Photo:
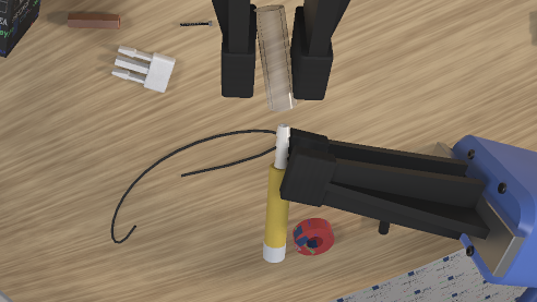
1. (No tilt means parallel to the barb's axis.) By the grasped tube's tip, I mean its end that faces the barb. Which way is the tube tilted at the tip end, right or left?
Right

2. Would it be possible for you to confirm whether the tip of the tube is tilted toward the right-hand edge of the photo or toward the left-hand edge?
It is tilted toward the right-hand edge.

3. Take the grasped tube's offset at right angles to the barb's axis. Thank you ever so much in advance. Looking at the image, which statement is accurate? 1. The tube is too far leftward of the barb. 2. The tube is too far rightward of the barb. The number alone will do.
1

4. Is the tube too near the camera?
Yes

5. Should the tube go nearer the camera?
No

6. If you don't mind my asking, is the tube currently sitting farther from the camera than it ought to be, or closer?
closer
